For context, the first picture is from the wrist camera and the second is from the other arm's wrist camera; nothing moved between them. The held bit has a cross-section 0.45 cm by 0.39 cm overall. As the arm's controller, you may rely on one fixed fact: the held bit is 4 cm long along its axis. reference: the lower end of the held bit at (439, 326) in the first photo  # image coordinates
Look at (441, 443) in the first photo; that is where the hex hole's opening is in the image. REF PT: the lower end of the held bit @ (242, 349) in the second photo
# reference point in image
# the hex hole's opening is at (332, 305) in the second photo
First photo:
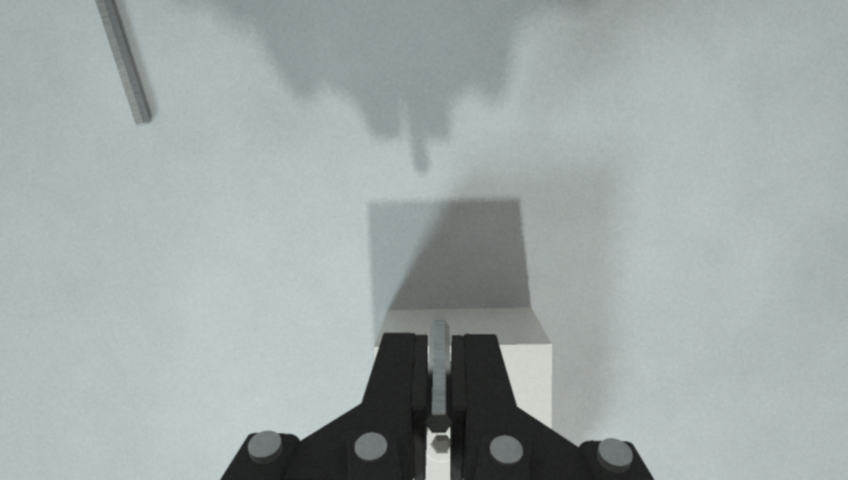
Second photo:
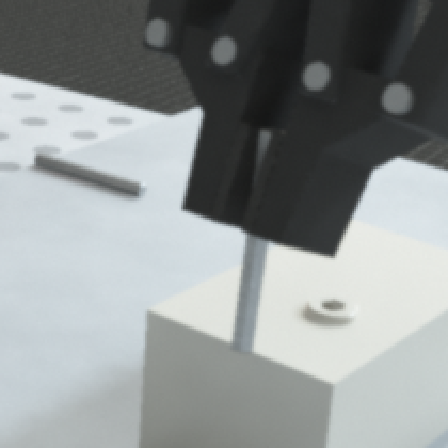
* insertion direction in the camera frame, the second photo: [-0.09, 0.92, 0.38]
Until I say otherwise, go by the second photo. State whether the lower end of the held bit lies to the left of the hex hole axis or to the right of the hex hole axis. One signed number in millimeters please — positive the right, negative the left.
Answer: -15.8
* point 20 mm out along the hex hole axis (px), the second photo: (343, 209)
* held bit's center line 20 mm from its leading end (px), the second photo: (257, 242)
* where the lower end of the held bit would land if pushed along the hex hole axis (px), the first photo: (439, 324)
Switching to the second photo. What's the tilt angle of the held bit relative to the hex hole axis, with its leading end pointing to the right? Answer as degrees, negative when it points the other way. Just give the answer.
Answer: -3
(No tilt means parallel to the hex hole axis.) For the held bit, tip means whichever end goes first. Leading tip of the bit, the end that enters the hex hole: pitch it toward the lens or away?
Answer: Away
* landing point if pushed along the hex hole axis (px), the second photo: (241, 356)
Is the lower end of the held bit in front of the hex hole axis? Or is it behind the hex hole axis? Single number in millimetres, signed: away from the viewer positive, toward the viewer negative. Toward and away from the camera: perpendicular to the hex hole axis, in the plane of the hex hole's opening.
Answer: -25.3
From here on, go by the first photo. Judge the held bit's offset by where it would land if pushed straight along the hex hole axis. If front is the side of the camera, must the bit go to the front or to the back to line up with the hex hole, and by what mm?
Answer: To the back, 29.8 mm.
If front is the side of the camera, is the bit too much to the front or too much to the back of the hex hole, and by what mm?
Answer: Too much to the front, 29.8 mm.
